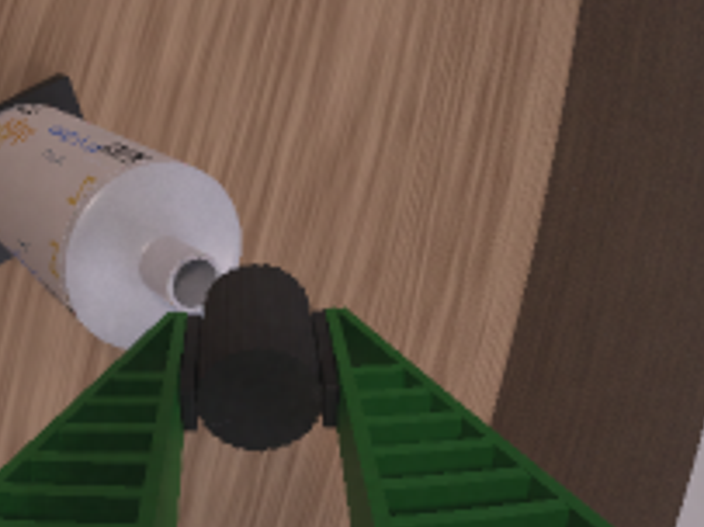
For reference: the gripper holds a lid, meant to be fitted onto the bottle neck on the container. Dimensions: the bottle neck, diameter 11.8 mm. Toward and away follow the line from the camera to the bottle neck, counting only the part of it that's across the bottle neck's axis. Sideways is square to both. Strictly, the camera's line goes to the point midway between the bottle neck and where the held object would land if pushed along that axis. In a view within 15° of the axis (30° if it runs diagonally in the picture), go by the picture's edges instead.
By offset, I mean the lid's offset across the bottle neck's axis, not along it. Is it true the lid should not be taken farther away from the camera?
No
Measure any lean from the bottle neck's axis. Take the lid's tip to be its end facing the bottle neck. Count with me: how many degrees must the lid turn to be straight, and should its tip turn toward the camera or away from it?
23 degrees, toward the camera.
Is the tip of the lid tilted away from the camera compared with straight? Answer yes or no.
yes
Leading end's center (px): (256, 311)
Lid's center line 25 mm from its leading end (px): (259, 396)
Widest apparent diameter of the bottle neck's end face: 62 px
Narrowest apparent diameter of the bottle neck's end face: 51 px
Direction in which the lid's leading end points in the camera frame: [-0.04, -0.31, 0.95]
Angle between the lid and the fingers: 0°
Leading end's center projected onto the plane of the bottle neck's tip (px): (195, 273)
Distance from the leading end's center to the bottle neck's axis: 2 mm
